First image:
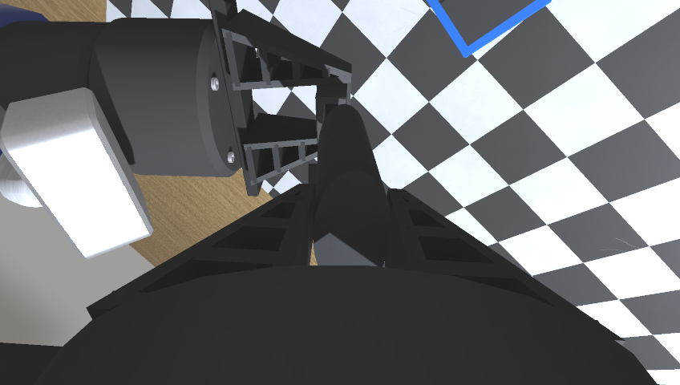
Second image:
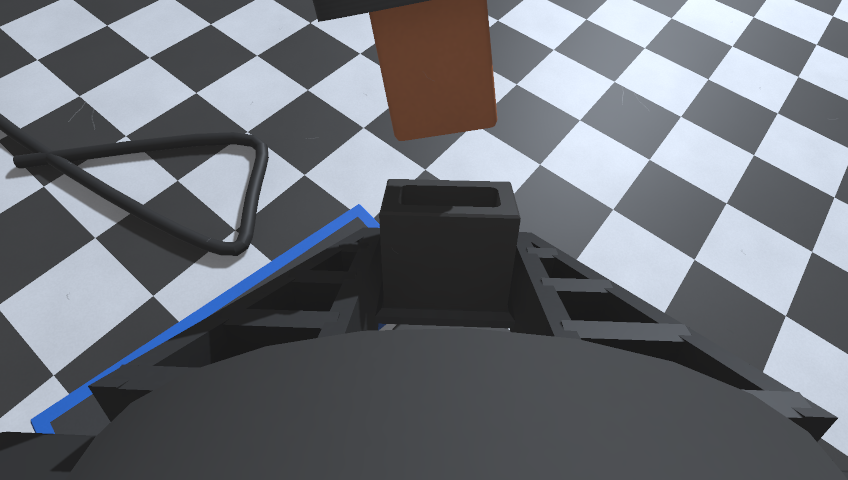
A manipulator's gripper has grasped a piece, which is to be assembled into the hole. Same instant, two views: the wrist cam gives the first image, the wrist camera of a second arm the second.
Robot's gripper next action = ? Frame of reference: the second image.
Swing the piece's rear end 11 degrees right and 4 degrees closer to the camera, pivoting on its tip. Shift the piece 1.0 mm right and 4.5 mm closer to the camera. Then push it straight in.
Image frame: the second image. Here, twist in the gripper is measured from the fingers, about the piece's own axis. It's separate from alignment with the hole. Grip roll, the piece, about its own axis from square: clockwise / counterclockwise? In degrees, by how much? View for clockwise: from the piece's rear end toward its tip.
1 degree counterclockwise
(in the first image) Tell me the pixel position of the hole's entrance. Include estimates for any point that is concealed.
[331, 122]
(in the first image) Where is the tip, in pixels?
[340, 132]
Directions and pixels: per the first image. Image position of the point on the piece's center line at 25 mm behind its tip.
[343, 157]
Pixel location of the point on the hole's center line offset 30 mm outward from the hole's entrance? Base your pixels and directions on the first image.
[326, 162]
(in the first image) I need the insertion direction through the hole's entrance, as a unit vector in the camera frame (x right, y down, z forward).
[0.05, -0.63, 0.77]
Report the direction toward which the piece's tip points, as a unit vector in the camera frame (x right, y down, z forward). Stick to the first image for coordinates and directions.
[-0.03, -0.48, 0.88]
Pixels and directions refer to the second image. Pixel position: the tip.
[446, 128]
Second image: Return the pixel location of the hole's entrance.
[449, 195]
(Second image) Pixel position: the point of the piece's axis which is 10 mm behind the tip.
[436, 65]
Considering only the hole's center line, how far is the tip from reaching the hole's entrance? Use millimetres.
10.1 mm
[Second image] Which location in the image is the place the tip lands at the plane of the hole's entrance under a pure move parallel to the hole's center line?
[444, 183]
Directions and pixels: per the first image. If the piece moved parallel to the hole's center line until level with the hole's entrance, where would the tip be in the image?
[341, 121]
